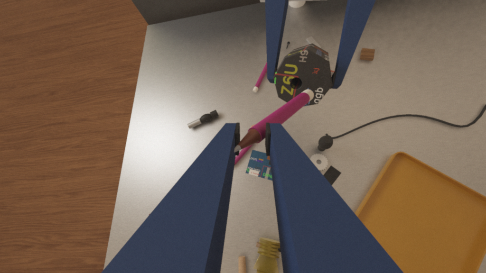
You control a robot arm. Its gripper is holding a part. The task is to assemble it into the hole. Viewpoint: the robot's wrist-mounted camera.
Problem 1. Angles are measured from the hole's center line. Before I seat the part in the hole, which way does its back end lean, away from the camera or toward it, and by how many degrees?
Away from the camera, by 5 degrees.
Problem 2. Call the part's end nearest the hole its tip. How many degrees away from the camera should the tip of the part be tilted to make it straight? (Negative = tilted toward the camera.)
5°
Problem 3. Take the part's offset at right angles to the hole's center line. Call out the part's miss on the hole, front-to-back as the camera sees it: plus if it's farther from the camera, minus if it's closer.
+3.7 mm
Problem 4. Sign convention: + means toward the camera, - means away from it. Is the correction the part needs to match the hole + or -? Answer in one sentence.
The correction is +.
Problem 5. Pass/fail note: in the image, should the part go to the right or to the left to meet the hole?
To the left
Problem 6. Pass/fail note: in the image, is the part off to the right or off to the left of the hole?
Off to the right
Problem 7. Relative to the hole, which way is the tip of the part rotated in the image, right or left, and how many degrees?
Right, 16 degrees
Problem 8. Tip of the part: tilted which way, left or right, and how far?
16° to the right
